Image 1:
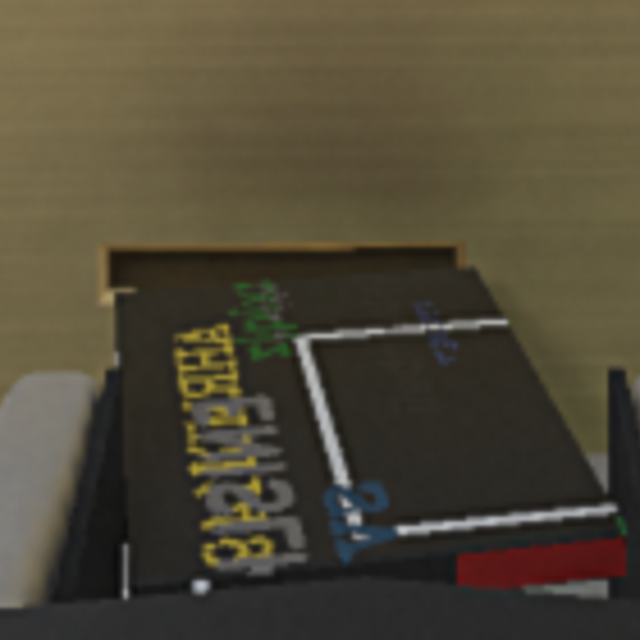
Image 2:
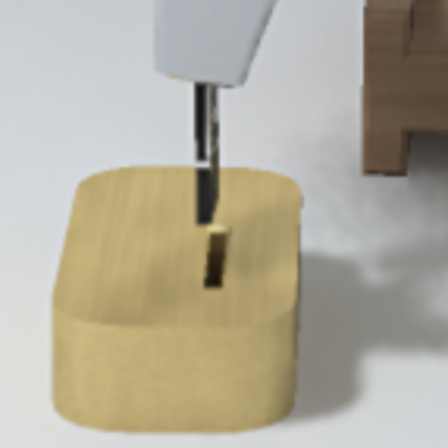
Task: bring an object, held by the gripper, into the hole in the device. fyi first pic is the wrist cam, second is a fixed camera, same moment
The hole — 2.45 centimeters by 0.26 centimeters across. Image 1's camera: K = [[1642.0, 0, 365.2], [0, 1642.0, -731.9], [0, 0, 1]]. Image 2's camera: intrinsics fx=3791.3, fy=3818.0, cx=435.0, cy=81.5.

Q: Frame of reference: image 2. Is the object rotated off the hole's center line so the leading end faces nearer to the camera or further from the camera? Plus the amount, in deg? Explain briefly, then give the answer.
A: If it were straight, the object would be seen about 71° from end-on
It's seen about 81° from end-on
Its tail end leans 81 - 71 = 10° further from the camera, so its leading end points nearer to the camera
So: 10 degrees nearer
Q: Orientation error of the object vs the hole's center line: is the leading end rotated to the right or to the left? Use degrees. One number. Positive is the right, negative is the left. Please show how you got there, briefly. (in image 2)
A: Leading end at (208, 211)
10 mm back along its center line: (207, 142)
If it were straight, that would be at (208, 144)
The difference has a component of 1.4 px to the left
At about 7.05 px/mm, that's 1.4 / 7.05 = 0.2 mm
Its tail end leans asin(0.2 / 10) = 1° that way, so its leading end points to the right
So: +1
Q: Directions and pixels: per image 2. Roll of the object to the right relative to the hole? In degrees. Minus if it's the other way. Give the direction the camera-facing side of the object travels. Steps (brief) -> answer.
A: Across its leading end, its midline runs from (200, 212) to (215, 211)
Matched to the hole, that would run from (200, 212) to (215, 211)
So it's rolled about 0°
So: 0
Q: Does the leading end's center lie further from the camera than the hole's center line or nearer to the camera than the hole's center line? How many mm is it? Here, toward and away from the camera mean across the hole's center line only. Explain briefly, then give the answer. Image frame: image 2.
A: Image 2: leading end at (208, 211), hole at (215, 256)
Image 1: leading end at (297, 295), hole at (281, 272)
Let g be the gap along the axis, d the offset away from image 2's camera, and s the offset to the right in image 2
s ≈ -1.1 mm
In image 2 it looks 6.3 mm out along the axis: 0.94 g + 0.34 d = 6.3
In image 1 it looks 1.2 mm across the axis (right is positive): 0.99 d + 0.16 s = 1.2
Solving: g = 6.2 mm, d = 1.4 mm
So: 1.4 mm further
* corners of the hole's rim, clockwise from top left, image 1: (106, 253), (457, 250), (457, 291), (105, 294)
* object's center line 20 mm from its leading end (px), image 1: (345, 450)
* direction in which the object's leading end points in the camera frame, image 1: [-0.17, 0.18, 0.97]
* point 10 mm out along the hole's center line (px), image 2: (216, 189)
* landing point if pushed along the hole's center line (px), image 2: (208, 253)
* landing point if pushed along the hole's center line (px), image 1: (301, 254)
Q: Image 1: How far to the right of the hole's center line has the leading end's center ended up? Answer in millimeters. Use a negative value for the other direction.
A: +1.2
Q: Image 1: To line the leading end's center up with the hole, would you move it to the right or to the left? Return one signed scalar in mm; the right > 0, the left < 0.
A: -1.2
